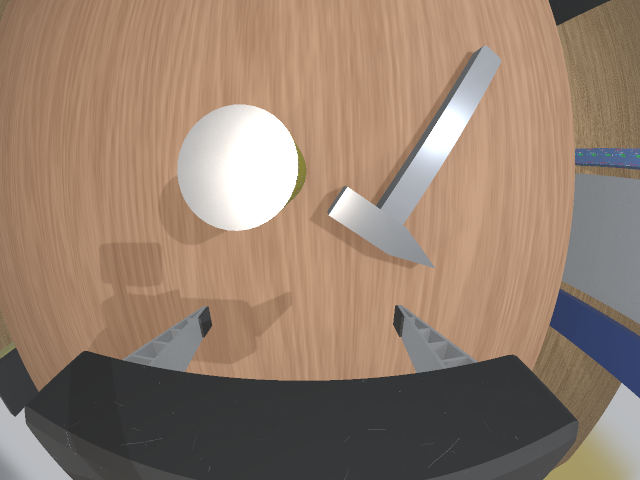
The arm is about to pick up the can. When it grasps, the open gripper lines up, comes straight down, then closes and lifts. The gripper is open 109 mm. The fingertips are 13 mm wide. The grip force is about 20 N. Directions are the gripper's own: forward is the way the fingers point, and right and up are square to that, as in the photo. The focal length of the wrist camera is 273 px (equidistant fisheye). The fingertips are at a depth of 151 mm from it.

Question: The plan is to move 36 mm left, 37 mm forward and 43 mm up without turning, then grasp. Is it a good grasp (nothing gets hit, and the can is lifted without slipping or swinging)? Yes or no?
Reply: No

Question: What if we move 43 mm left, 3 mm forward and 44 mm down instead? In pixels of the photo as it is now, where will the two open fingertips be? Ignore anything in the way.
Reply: [169, 362] and [320, 372]

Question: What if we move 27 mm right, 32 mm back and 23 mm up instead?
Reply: [233, 308] and [466, 299]

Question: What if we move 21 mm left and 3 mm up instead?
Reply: [180, 310] and [359, 313]

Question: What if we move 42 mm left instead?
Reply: [153, 311] and [321, 318]
